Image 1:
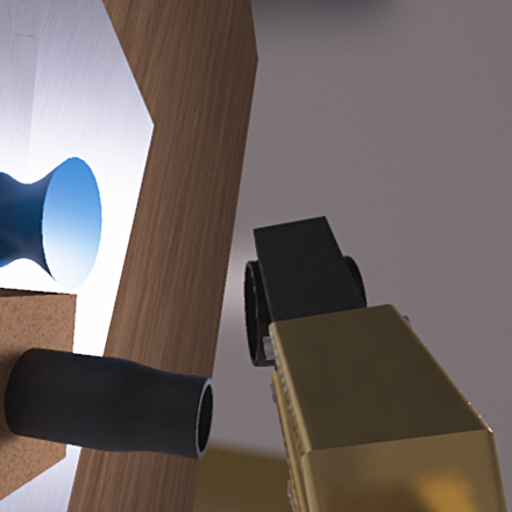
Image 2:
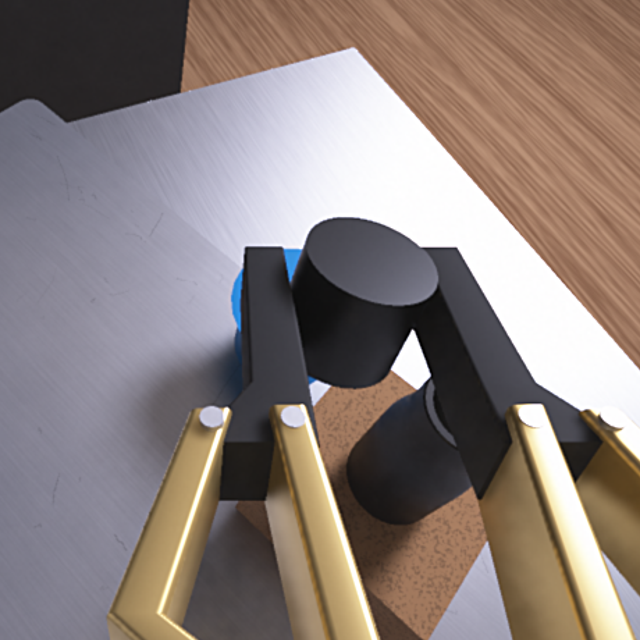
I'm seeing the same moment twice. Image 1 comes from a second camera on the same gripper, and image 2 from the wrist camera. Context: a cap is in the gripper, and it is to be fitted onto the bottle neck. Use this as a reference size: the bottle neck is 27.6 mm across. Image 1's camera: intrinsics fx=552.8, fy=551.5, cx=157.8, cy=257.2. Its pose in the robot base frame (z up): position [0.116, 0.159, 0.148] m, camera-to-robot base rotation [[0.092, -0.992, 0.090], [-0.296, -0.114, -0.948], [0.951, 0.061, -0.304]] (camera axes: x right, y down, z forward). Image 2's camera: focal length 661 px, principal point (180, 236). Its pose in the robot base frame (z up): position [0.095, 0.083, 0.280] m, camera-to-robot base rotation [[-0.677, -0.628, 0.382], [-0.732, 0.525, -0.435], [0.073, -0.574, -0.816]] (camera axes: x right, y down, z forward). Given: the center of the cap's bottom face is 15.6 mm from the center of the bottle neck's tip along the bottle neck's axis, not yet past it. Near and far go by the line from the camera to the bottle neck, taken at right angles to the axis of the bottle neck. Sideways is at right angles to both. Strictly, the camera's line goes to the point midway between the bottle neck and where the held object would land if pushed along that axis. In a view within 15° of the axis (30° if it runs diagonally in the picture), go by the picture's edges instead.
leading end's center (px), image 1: (250, 313)
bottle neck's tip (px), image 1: (205, 417)
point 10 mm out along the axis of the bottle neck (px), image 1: (234, 422)
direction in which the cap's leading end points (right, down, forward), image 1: [-1.00, 0.05, 0.04]
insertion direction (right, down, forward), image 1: [-0.95, -0.06, 0.30]
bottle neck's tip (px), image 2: (473, 408)
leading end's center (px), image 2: (333, 341)
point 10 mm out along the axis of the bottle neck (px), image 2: (490, 394)
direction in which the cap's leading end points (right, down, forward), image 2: [-0.16, 0.77, 0.62]
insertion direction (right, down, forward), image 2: [-0.07, 0.57, 0.82]
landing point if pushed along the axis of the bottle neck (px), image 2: (319, 365)
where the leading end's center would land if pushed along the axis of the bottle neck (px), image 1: (199, 308)
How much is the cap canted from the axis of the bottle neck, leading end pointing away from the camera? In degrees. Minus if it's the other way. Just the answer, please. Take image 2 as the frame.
-15
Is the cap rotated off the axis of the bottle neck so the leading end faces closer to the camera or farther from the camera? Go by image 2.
closer
